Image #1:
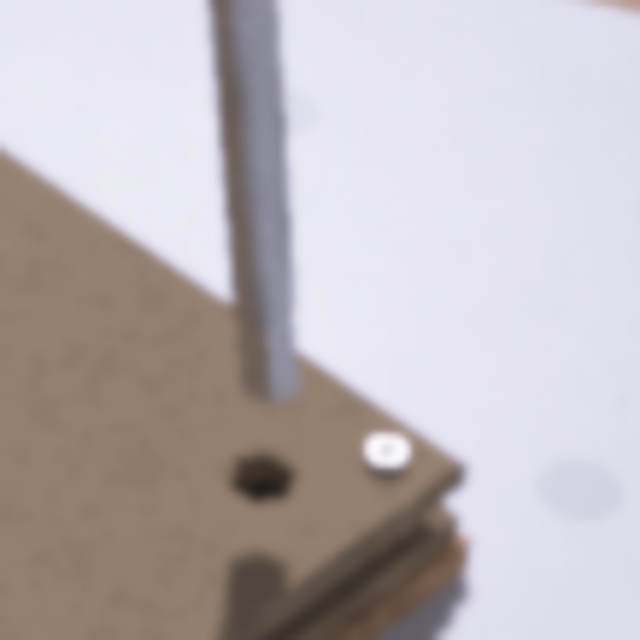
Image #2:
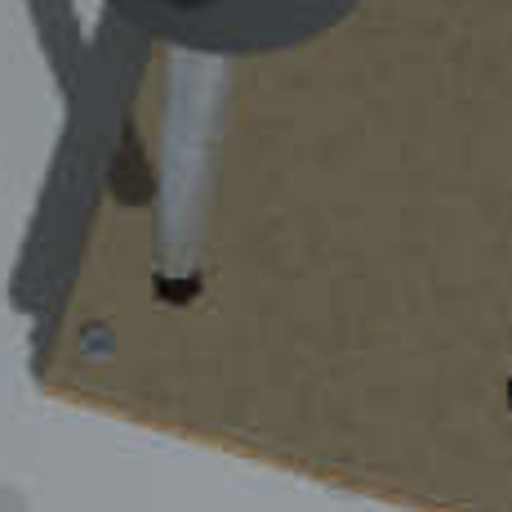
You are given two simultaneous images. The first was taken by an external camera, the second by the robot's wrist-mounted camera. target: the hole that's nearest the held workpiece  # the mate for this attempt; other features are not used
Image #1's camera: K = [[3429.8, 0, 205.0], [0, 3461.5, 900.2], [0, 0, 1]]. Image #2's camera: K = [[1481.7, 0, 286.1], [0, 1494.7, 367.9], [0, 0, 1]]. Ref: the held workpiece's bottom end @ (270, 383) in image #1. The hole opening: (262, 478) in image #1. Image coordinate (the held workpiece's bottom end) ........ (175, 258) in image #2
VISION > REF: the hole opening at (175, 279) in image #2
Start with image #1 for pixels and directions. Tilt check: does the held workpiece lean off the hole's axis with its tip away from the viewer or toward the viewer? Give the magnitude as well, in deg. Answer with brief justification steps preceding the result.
If it were straight, the held workpiece would be seen about 48° from end-on
It's seen about 42° from end-on
Its top leans 48 - 42 = 6° toward the viewer, so its tip points away from the viewer
Answer: Away, 6°
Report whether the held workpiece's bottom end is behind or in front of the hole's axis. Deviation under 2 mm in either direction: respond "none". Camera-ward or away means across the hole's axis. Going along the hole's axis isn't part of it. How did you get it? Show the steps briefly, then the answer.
Tip at (270, 383), hole at (262, 478)
Gap along the axis ≈ 11.4 mm
Pushed straight in, it lands at (261, 477)
Its miss has a component of 0.6 px away from the viewer
Scale that way ≈ 7.59 px/mm
Offset = 0.6 / 7.59 = 0.1 mm
Answer: none
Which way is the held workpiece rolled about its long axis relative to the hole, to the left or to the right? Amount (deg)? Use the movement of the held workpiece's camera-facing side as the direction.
Right, 18°
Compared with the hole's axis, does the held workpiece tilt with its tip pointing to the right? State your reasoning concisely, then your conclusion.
Tip at (270, 383)
30 mm back along its center line: (252, 135)
If it were straight, that would be at (295, 111)
The difference has a component of 40.3 px to the left
At about 12.08 px/mm, that's 40.3 / 12.08 = 3.3 mm
Its top leans asin(3.3 / 30) = 6° that way, so its tip points to the right
Answer: Yes
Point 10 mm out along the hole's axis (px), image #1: (269, 396)
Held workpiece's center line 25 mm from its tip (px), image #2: (188, 167)
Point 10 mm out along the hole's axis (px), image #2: (174, 261)
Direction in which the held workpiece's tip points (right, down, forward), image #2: [-0.12, 0.28, 0.95]
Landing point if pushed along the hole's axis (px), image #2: (176, 279)
